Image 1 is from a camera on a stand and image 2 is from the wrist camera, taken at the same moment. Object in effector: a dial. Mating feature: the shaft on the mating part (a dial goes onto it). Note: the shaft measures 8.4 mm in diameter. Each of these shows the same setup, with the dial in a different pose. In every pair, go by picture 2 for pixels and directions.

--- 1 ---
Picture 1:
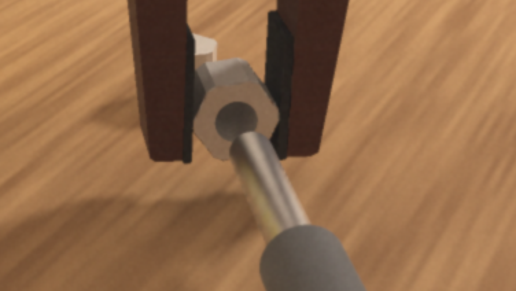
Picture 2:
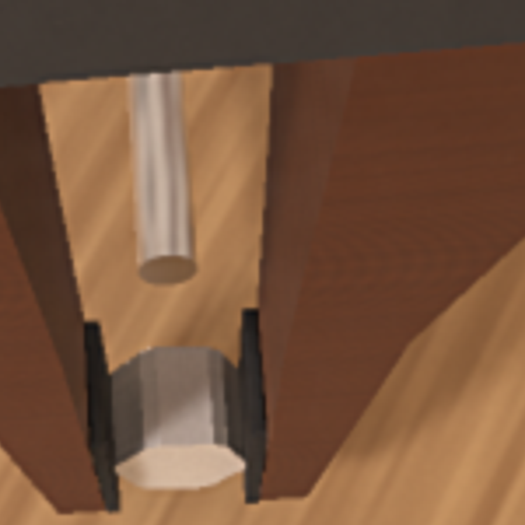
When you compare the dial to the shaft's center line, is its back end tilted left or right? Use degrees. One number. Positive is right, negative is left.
0
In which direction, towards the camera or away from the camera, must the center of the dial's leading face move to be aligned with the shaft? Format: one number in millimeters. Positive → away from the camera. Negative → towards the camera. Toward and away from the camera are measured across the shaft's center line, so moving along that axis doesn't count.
0.0
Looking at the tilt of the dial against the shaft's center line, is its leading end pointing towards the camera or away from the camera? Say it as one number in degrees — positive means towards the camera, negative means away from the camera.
0

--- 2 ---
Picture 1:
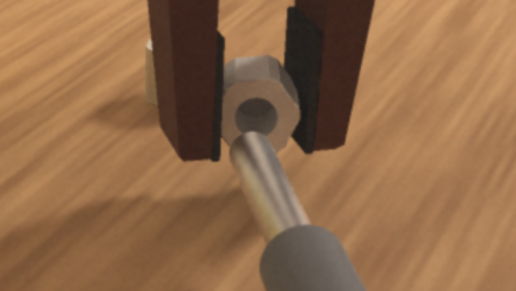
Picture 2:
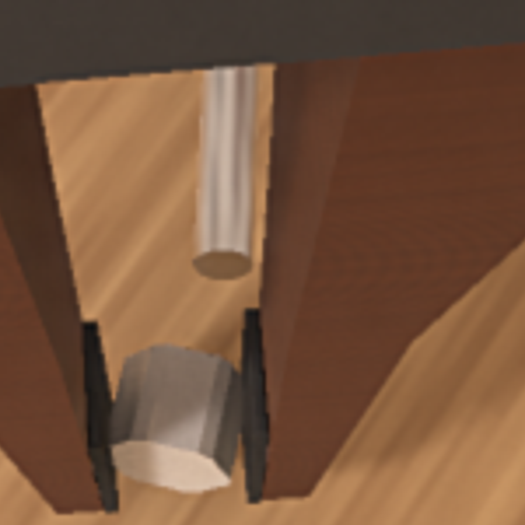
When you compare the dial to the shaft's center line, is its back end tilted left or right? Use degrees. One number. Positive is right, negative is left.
-9
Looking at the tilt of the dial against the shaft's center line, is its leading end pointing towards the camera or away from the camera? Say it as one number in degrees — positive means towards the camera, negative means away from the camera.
0
